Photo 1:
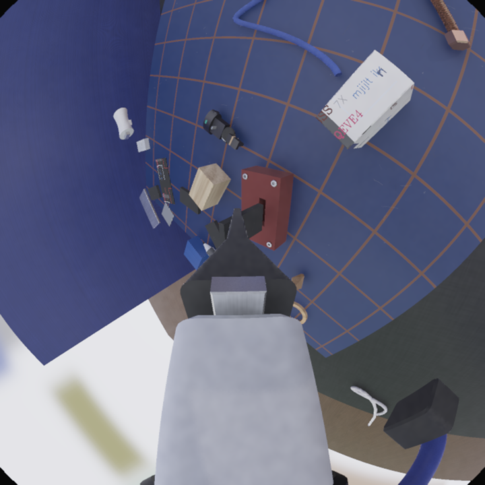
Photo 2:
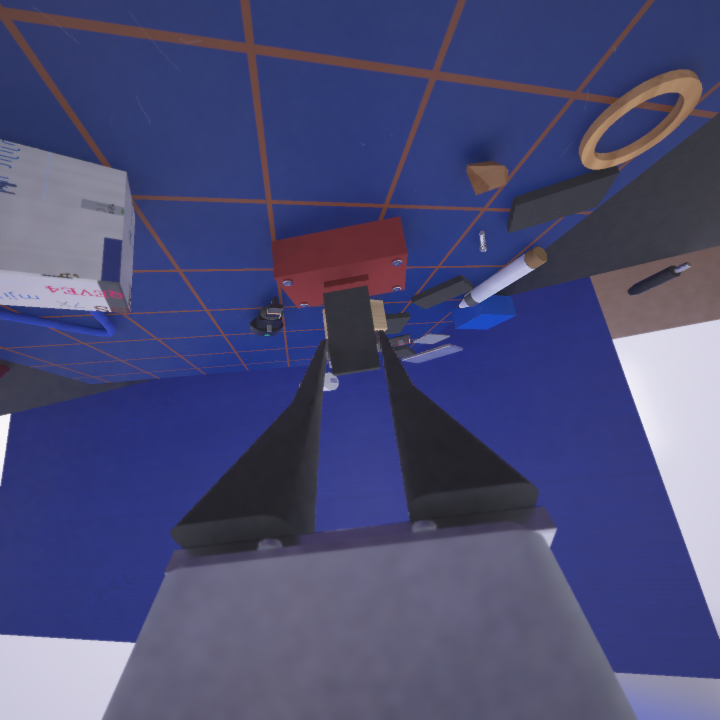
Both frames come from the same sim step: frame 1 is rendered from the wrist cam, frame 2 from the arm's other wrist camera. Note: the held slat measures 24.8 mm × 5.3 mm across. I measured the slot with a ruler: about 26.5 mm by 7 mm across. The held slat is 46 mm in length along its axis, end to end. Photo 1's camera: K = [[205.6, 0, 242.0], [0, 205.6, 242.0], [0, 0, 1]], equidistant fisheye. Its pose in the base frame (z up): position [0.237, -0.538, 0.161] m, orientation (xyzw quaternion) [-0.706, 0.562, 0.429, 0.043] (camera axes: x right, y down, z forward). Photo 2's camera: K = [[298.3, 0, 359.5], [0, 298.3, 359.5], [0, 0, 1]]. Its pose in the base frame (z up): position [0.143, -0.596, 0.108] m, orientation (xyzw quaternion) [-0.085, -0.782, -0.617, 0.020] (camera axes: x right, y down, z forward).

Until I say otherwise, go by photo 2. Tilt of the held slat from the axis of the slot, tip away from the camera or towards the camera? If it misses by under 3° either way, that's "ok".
ok

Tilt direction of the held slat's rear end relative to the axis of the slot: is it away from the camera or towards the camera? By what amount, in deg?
0°

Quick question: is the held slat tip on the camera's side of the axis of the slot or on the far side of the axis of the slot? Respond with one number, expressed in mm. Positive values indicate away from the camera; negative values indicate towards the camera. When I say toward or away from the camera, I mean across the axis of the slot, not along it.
-4.9
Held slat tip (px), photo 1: [260, 217]
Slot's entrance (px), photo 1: [261, 212]
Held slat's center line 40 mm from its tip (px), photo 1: [227, 235]
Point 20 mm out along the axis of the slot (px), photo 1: [247, 220]
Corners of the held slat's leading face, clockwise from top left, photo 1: [258, 203], [263, 204], [262, 230], [257, 228]
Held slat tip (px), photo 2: [345, 291]
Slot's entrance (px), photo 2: [345, 281]
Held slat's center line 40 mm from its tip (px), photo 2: [355, 360]
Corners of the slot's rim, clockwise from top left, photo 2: [321, 282], [367, 274], [368, 280], [324, 288]
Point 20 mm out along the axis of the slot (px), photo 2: [350, 313]
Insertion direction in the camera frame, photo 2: [-0.14, -0.96, 0.24]
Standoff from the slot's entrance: 8.8 mm
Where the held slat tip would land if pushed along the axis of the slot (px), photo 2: [343, 277]
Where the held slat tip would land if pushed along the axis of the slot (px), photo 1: [266, 213]

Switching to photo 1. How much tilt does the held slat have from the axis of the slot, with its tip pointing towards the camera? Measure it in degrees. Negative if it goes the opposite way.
0

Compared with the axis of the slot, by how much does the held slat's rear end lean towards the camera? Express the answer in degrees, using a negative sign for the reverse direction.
0
